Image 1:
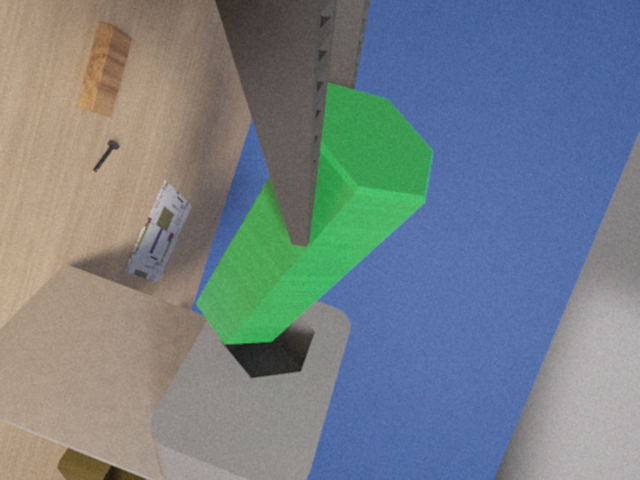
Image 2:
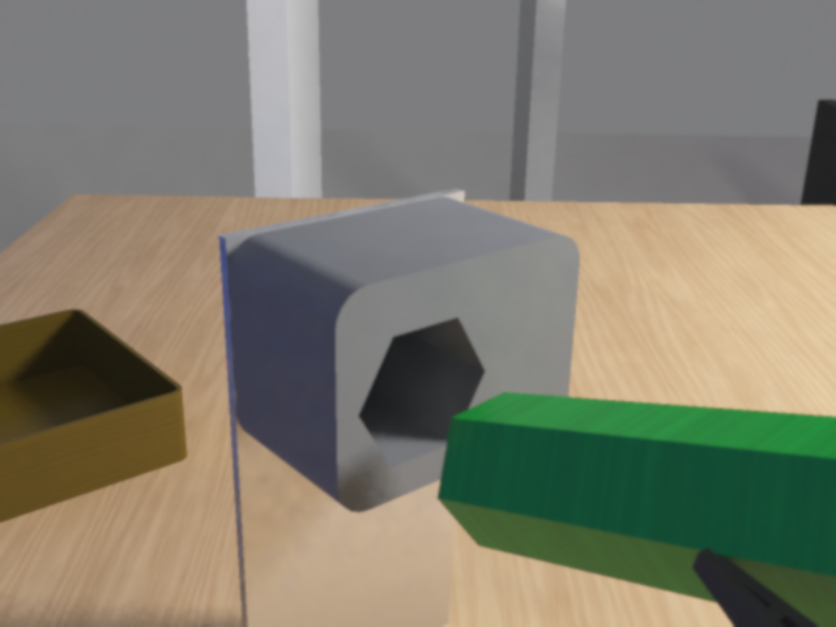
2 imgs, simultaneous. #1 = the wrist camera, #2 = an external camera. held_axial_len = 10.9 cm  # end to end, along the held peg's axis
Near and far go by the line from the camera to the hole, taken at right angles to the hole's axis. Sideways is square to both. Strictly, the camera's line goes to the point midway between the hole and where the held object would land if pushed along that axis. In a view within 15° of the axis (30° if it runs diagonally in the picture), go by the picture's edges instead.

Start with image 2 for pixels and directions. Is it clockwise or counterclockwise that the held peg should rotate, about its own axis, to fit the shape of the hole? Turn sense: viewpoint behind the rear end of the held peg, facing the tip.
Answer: Clockwise
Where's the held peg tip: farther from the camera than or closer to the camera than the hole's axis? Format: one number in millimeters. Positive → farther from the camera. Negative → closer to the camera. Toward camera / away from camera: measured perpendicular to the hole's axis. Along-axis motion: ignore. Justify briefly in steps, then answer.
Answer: Image 2: tip at (488, 467), hole at (424, 392)
Image 1: tip at (242, 304), hole at (269, 336)
Let g be the gap along the axis, d the offset away from image 2's camera, and s the offset downward in image 2
s ≈ 9.0 mm
In image 2 it looks 24.6 mm out along the axis: 0.73 g + 0.68 d - 0.02 s = 24.6
In image 1 it looks 11.4 mm out along the axis: 0.52 g - 0.56 d + 0.65 s = 11.4
Solving: g = 23.2 mm, d = 11.6 mm
Answer: 11.6
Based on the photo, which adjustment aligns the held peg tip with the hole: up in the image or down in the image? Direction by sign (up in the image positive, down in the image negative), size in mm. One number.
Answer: 9.0
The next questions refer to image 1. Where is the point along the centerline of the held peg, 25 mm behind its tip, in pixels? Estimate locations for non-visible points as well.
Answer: (262, 279)
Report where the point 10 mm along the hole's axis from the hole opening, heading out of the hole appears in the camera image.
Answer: (272, 325)
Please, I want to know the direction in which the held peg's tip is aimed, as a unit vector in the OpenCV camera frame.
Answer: [-0.44, 0.50, 0.74]
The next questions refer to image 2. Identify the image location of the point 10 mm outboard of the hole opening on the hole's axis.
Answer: (448, 405)
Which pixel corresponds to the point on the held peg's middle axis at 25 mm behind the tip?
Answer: (560, 478)
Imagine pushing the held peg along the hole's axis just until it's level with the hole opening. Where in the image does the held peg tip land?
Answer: (432, 434)
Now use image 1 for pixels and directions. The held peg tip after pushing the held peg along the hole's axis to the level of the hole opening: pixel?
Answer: (239, 331)
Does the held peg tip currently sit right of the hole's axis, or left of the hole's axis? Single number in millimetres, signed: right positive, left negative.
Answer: -14.6
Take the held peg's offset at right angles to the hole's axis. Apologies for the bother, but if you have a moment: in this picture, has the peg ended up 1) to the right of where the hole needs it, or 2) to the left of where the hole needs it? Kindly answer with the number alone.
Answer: 2
